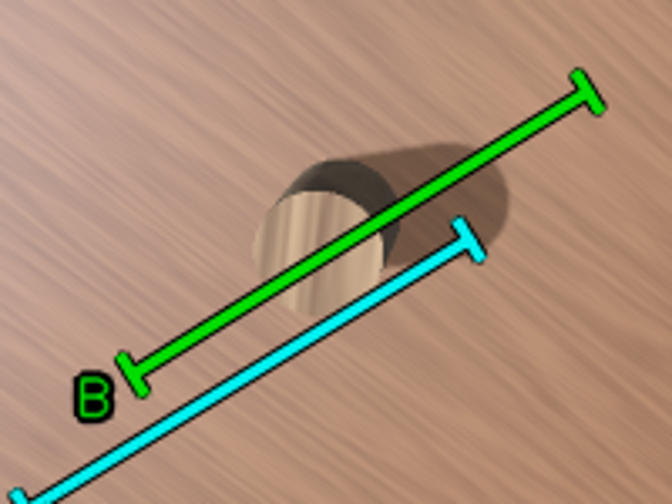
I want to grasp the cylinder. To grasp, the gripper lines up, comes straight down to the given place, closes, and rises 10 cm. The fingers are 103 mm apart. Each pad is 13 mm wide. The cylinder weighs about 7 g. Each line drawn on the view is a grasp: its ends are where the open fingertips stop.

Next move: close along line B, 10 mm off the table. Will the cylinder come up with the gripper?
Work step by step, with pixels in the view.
Open fingertips: (132, 374) and (587, 92)
Way in: clear.
The fingers overlap it by 19 mm from their tips.
Width at the pads: 22 mm
Once gripped, the pads press on it head-on.
Weight: about 7 g
Center of mass: (330, 234), 3 mm horizontally from the middle of where it's gripped
The pads can hold that.
Answer: Yes
